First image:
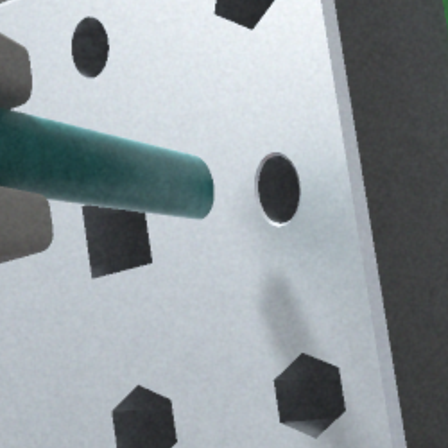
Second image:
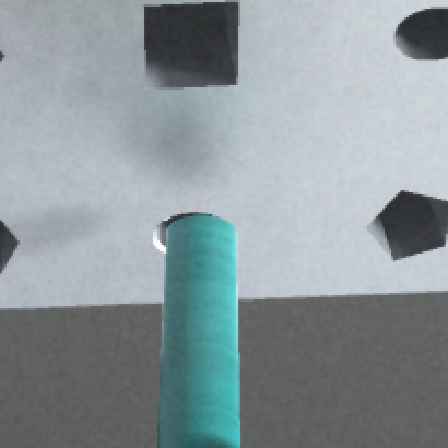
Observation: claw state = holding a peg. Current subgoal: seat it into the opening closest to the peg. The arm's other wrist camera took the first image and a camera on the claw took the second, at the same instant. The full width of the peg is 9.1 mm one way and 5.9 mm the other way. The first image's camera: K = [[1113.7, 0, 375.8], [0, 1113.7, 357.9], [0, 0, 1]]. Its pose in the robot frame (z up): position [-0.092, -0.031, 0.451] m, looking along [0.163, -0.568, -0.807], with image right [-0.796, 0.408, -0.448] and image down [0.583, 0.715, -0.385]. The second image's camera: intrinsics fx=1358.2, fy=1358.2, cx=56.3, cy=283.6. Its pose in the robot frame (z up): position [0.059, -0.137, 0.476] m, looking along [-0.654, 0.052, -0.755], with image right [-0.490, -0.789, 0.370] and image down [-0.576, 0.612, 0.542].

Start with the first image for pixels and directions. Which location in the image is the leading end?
(195, 187)
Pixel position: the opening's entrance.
(277, 189)
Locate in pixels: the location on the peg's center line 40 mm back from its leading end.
(13, 152)
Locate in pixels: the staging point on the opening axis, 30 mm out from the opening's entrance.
(152, 152)
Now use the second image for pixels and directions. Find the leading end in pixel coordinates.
(201, 231)
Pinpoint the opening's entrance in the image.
(191, 235)
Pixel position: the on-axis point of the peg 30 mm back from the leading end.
(199, 402)
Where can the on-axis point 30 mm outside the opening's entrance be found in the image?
(208, 377)
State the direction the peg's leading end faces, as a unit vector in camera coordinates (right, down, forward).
[0.09, -0.67, 0.74]
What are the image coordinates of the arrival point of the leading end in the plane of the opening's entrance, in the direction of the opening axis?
(196, 190)
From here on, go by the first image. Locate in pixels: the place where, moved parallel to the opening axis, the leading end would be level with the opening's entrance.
(233, 197)
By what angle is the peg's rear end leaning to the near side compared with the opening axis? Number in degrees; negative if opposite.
7
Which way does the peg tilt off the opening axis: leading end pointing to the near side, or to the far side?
far side
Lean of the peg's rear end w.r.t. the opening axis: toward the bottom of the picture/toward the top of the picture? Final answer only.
down
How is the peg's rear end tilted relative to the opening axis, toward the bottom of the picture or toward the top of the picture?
down
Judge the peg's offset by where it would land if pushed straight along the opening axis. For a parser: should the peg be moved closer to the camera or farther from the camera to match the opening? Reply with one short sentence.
It should be moved closer to the camera.
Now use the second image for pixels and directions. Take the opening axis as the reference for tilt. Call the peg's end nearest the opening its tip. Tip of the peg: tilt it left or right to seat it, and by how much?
Left by 5°
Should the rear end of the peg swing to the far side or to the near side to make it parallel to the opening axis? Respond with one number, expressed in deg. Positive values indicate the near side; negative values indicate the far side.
5
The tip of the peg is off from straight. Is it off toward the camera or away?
toward
